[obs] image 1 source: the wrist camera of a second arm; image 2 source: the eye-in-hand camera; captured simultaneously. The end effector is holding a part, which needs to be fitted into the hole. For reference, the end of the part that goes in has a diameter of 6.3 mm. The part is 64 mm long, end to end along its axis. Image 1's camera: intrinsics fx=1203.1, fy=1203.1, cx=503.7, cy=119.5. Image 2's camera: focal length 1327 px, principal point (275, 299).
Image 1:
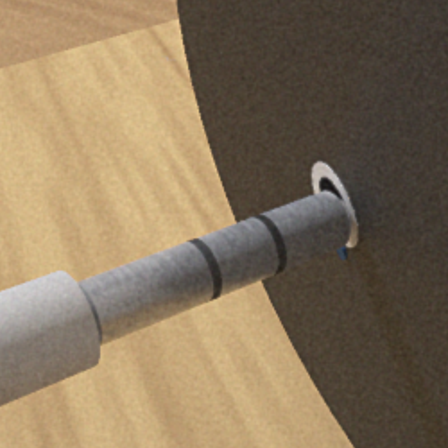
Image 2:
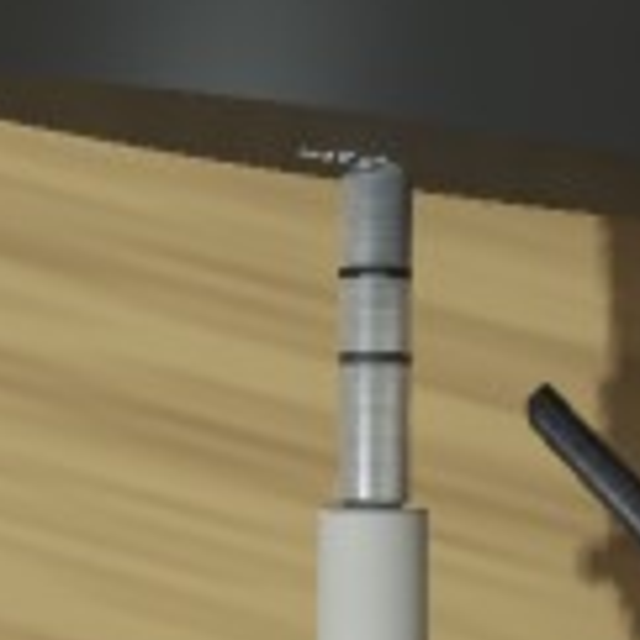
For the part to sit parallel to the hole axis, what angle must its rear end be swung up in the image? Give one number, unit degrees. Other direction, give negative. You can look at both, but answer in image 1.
-2

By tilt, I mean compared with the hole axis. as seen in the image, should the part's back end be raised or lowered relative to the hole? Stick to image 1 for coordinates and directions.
it should be lowered.

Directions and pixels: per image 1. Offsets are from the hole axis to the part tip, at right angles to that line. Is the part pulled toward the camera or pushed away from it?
pulled

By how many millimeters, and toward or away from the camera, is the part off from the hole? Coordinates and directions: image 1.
1.7 mm toward the camera.

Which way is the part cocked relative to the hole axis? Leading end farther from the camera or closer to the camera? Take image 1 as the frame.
Farther

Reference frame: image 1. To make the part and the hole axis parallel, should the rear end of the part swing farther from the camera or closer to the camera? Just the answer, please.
Farther

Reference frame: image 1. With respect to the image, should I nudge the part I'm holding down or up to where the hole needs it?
up

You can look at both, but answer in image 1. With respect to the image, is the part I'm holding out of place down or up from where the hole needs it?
down
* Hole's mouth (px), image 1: (334, 204)
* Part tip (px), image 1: (339, 216)
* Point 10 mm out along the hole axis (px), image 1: (251, 241)
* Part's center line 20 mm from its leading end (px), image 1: (173, 281)
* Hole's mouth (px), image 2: (352, 159)
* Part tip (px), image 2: (376, 169)
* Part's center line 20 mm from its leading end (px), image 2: (374, 394)
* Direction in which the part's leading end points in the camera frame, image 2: [0.02, -0.99, 0.11]
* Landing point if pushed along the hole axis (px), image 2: (377, 163)
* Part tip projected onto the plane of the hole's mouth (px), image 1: (344, 214)
